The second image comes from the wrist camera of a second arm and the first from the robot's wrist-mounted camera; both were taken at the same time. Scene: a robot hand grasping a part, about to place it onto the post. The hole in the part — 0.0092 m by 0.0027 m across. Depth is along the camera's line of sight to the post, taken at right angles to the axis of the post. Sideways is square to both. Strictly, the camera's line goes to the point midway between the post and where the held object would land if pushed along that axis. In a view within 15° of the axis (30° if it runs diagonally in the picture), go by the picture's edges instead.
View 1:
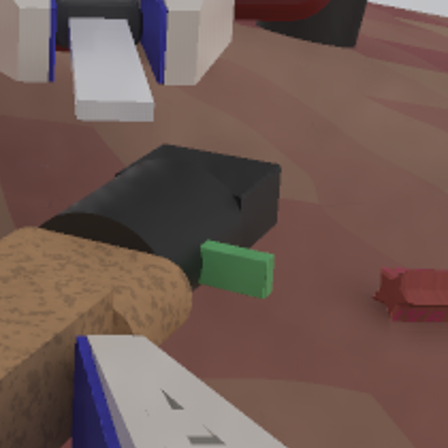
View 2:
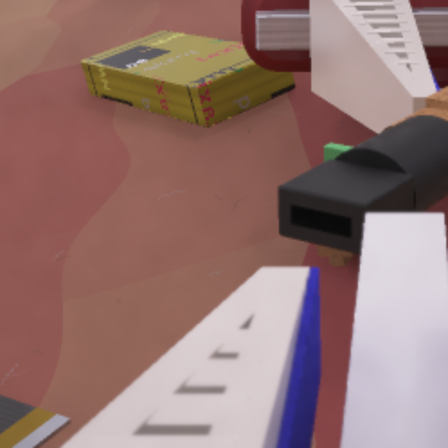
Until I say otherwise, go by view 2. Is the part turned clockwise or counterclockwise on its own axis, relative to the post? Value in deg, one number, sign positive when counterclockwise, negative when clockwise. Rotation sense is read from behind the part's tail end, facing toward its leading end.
0
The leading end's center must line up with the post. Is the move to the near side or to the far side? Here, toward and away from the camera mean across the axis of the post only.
Near side
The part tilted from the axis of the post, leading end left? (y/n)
Yes
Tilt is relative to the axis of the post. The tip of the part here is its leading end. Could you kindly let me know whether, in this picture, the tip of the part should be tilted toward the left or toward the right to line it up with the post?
The tip should be tilted toward the right.
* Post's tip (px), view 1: (115, 111)
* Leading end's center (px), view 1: (218, 183)
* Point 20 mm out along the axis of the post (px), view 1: (126, 163)
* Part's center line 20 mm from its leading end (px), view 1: (141, 241)
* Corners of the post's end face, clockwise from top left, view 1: (77, 100), (154, 102), (153, 122), (76, 119)
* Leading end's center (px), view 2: (320, 221)
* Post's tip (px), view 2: (404, 222)
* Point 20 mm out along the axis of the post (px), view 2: (405, 162)
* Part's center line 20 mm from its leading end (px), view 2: (398, 173)
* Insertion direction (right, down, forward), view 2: [-0.01, 0.25, -0.97]
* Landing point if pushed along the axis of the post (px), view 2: (312, 260)
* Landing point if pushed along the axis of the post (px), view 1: (205, 152)
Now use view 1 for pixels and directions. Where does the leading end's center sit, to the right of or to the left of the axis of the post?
Right
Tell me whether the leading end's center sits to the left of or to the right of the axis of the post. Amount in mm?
Right, 8.3 mm
